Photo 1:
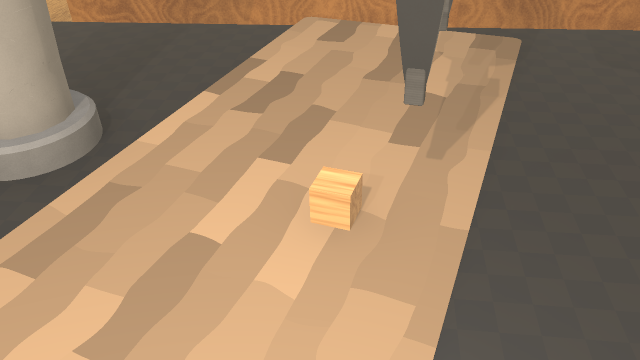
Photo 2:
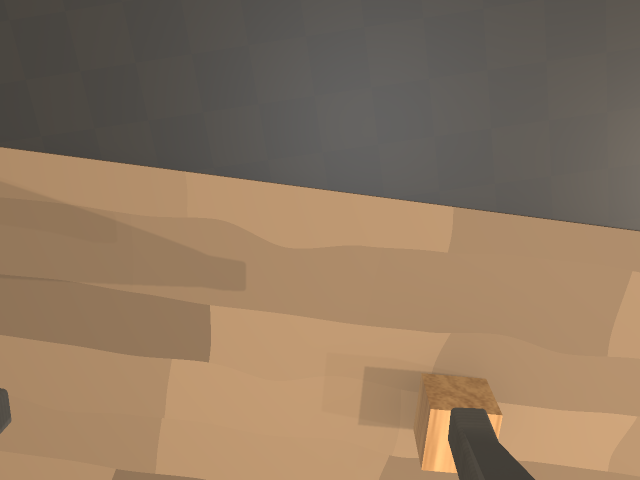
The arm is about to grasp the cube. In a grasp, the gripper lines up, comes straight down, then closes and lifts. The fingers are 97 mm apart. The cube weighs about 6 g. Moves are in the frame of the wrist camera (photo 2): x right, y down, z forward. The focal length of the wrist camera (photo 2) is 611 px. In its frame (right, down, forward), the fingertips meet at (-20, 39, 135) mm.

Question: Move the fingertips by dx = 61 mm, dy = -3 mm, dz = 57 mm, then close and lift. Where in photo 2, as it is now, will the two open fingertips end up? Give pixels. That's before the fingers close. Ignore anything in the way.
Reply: (297, 346) and (607, 358)

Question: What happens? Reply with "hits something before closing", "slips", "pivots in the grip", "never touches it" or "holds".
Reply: never touches it
